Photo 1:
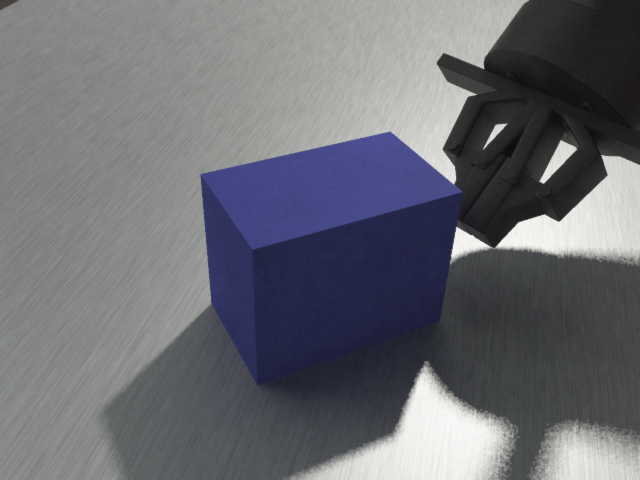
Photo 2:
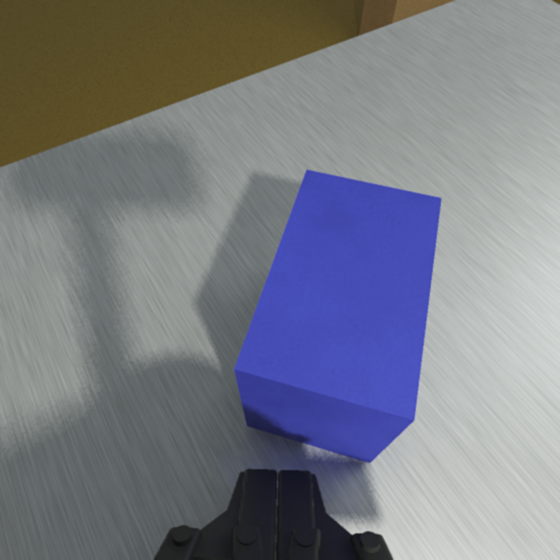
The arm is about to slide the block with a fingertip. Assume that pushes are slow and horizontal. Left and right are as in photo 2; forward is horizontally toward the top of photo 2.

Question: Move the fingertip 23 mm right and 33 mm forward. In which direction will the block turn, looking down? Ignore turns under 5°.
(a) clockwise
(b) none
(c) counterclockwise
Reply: c

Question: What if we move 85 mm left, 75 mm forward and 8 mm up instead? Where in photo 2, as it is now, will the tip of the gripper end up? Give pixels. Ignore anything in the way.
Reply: [46, 263]

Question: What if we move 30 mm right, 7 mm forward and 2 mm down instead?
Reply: [377, 468]
